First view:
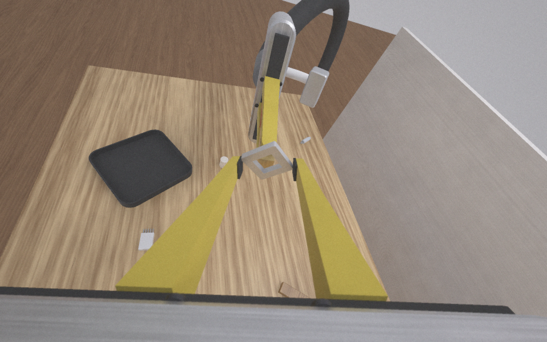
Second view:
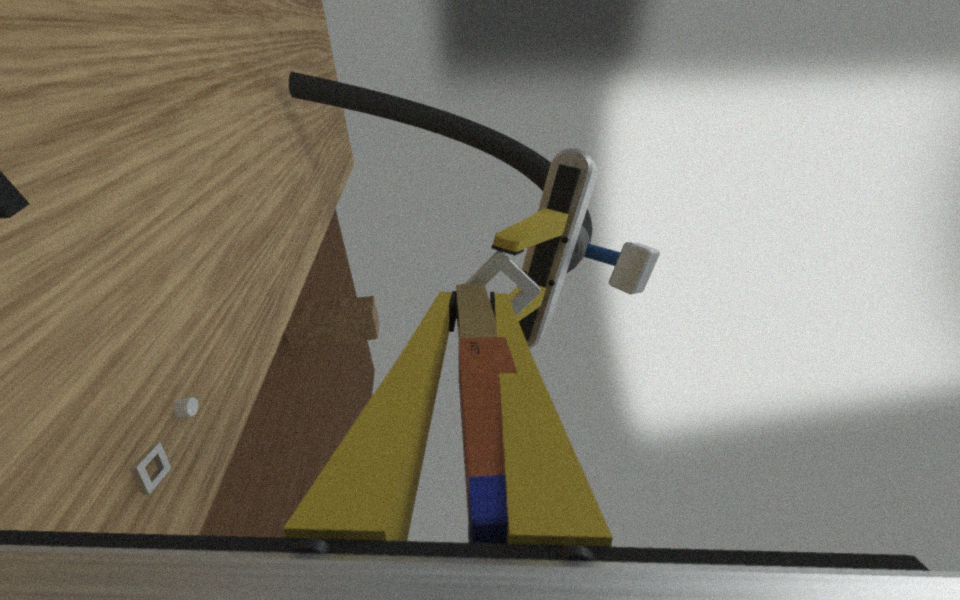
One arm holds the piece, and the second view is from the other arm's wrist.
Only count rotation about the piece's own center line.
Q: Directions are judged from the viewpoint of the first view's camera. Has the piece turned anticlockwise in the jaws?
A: yes
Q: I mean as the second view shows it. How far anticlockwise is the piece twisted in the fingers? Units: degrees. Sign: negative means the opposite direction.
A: -31.0
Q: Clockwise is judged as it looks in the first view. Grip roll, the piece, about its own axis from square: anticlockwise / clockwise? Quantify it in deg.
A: anticlockwise, 31.0°
